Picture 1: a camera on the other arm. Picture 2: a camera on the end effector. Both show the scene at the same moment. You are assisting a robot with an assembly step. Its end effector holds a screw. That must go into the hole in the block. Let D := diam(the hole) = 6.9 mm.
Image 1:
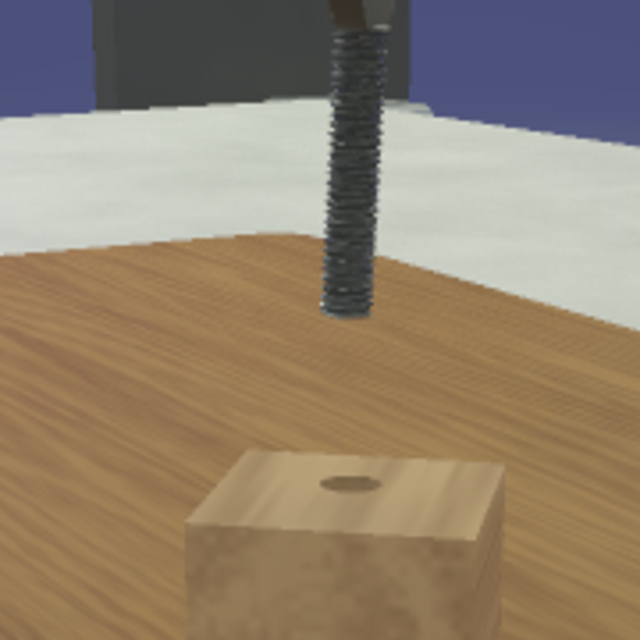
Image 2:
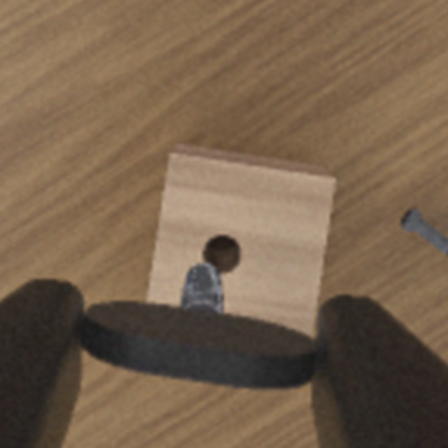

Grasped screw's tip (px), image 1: (346, 314)
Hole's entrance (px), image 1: (351, 484)
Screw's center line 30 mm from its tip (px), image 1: (361, 28)
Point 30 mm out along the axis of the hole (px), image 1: (352, 210)
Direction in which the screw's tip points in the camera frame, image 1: [-0.07, 0.93, 0.36]
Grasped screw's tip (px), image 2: (203, 282)
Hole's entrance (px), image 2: (222, 254)
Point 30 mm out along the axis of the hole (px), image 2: (223, 295)
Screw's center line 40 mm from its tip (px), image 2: (199, 344)
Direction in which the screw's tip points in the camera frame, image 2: [-0.04, 0.08, 1.00]
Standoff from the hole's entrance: 18.3 mm
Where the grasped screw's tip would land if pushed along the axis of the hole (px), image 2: (204, 258)
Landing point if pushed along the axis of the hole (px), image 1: (345, 476)

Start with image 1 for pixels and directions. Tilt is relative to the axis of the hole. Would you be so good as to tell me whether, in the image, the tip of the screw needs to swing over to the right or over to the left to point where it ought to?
It needs to swing 3° over to the right.

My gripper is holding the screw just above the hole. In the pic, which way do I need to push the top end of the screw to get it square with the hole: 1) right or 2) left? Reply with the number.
2

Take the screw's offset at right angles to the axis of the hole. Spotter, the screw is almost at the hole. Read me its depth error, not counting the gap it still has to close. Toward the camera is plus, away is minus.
-3.1 mm

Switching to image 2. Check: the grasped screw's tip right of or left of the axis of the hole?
Left

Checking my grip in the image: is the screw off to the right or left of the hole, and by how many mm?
Left, 3.1 mm
